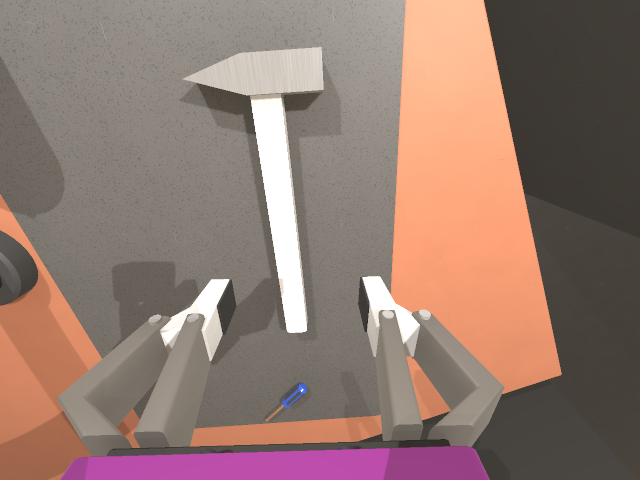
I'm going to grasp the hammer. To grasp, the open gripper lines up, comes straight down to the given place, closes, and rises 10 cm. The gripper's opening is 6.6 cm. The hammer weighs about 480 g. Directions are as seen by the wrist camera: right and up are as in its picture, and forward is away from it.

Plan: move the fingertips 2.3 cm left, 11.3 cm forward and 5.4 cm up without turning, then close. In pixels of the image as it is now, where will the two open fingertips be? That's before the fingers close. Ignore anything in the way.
(248, 212) and (317, 211)

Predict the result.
It swings in the fingers, since they grip too far from its center of mass.

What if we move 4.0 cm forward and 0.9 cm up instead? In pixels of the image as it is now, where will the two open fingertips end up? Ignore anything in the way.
(253, 268) and (350, 266)

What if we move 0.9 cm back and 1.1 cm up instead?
(228, 274) and (361, 272)

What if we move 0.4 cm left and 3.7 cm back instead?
(192, 312) and (361, 308)

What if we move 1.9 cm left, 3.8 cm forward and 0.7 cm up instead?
(223, 271) and (321, 269)
